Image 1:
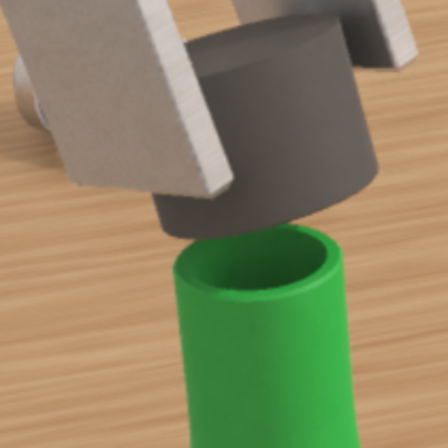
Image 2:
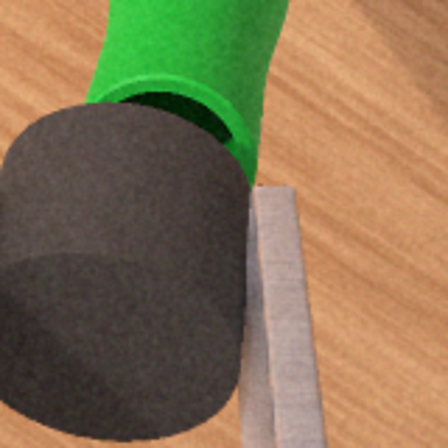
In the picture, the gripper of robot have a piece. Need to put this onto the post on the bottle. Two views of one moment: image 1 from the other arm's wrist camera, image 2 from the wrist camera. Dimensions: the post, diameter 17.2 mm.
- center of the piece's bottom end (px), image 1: (270, 199)
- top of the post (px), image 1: (257, 258)
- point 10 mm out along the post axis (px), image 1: (249, 167)
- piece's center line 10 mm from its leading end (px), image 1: (243, 105)
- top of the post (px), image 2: (163, 160)
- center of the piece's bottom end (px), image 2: (126, 193)
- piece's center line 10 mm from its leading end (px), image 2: (109, 288)
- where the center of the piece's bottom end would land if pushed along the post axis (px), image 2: (134, 160)
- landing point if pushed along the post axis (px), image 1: (274, 248)

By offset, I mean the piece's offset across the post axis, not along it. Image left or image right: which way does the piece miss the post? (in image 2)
Image left

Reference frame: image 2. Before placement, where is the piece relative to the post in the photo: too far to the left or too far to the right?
It's too far to the left.

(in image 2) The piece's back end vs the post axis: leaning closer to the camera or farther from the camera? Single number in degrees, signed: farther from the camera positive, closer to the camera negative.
15.2

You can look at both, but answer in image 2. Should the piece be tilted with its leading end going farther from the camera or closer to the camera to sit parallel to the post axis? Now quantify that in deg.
15.2 degrees farther

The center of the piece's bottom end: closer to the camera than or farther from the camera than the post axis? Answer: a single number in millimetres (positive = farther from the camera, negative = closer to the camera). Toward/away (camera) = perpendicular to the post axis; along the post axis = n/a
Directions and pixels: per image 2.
0.7

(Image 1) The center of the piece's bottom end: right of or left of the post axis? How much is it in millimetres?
1.8 mm right

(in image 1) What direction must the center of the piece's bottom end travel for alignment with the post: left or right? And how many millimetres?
1.8 mm left
